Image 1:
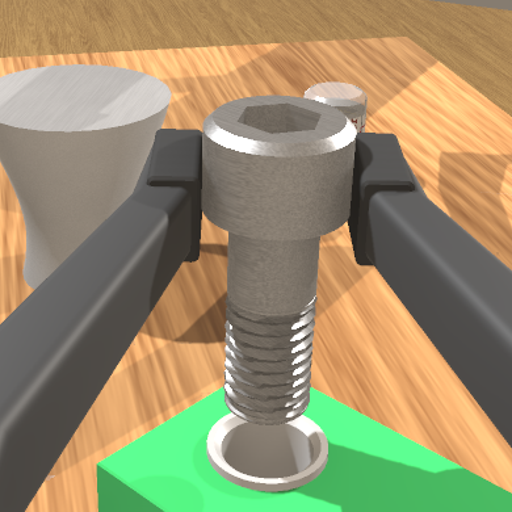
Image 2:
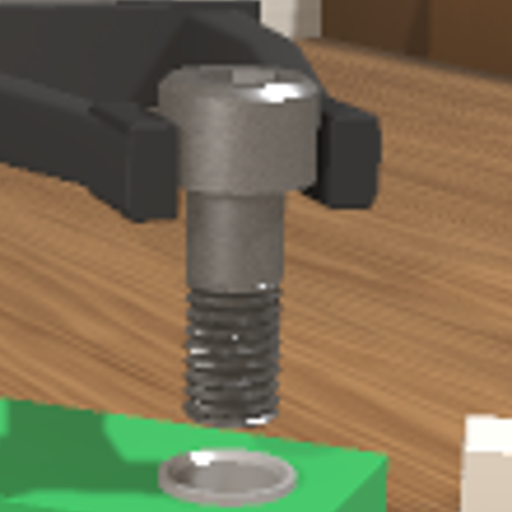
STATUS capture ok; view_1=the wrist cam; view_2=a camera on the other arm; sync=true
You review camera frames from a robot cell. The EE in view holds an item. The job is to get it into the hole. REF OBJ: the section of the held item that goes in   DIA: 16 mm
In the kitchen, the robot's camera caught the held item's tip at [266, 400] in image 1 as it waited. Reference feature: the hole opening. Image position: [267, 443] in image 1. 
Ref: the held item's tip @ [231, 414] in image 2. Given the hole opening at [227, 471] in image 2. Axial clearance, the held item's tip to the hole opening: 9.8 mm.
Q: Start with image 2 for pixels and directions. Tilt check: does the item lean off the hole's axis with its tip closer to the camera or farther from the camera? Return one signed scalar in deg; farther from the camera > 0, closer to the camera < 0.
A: 0

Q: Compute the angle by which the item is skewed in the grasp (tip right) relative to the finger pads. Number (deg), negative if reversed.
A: 0
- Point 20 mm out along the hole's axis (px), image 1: [271, 352]
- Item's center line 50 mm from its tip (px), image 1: [278, 146]
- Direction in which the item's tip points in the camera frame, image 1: [-0.02, 0.91, 0.42]
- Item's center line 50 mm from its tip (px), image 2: [238, 108]
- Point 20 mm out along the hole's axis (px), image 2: [230, 355]
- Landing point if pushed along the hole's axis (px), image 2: [229, 470]
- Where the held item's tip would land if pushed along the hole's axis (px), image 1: [264, 444]

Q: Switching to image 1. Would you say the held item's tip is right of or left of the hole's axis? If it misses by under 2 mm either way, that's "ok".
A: ok
